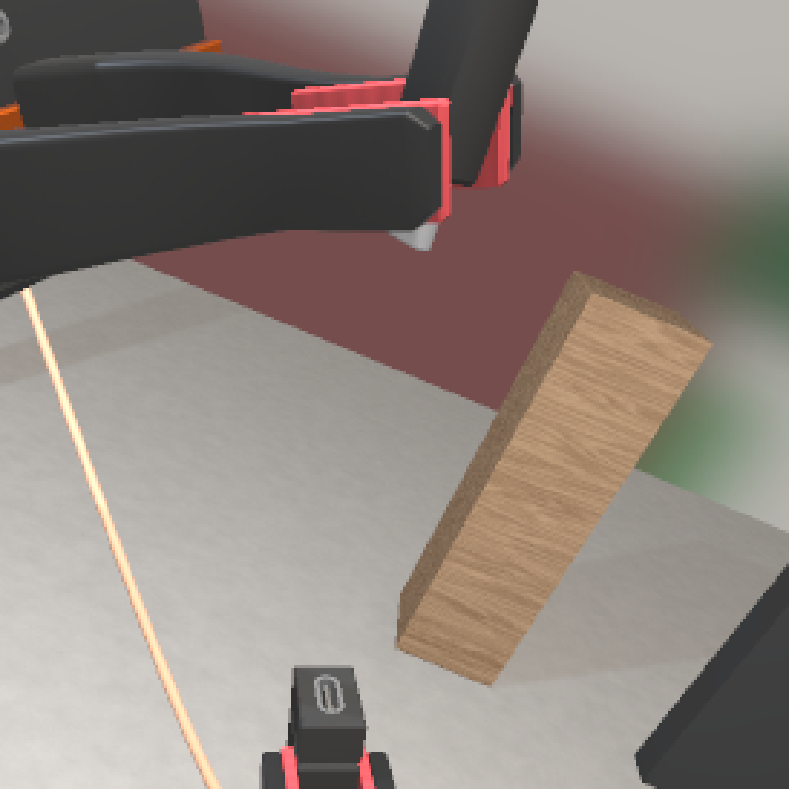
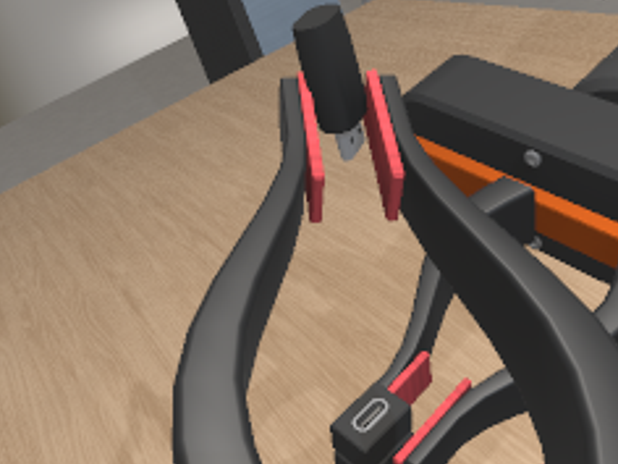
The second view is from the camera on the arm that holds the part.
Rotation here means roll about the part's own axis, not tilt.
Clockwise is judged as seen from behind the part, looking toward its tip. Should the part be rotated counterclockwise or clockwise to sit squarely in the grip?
Counterclockwise
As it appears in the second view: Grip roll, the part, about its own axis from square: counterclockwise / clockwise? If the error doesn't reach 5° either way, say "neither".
Clockwise
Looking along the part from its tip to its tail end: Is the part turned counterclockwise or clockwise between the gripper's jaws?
Counterclockwise
